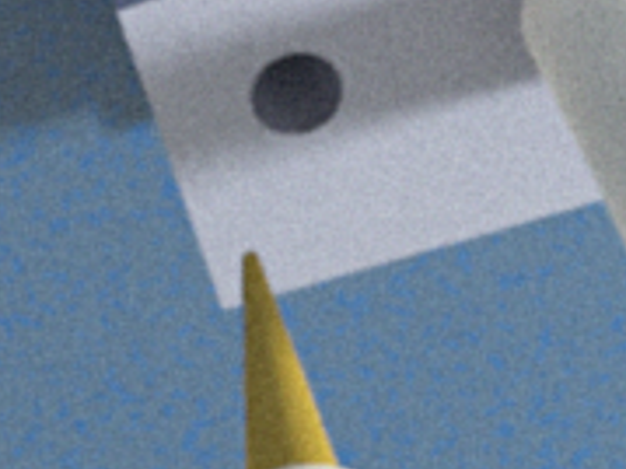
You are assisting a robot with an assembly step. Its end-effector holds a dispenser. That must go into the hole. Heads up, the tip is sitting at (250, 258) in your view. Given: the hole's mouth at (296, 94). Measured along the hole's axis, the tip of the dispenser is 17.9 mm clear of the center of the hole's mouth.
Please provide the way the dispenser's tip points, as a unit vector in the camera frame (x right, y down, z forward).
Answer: [-0.01, -0.59, 0.80]

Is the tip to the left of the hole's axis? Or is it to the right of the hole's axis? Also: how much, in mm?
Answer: 7 mm left

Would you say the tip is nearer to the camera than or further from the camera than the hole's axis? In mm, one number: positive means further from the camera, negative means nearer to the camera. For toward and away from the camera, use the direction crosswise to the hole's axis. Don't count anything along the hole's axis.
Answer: 4

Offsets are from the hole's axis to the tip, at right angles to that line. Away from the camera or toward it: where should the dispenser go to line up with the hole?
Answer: Toward it

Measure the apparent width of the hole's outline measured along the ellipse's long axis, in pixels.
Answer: 94

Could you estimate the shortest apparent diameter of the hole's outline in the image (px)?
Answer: 81

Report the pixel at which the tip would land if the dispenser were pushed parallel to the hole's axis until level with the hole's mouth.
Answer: (229, 148)

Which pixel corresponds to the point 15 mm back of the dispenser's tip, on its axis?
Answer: (271, 367)
